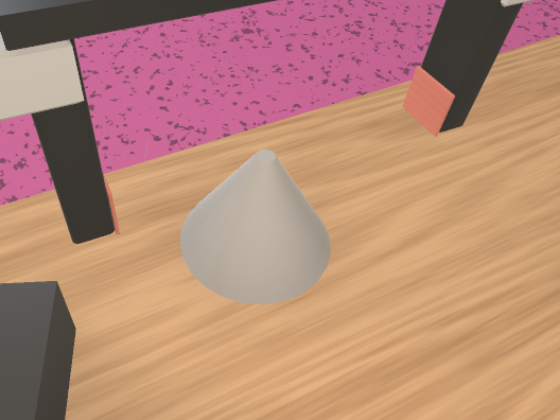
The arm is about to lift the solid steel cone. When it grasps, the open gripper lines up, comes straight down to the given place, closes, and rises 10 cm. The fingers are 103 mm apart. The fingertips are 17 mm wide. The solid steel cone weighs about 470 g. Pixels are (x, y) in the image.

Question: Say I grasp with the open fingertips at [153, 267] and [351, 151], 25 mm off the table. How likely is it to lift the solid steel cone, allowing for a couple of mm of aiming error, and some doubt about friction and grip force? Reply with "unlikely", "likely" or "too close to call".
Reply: too close to call
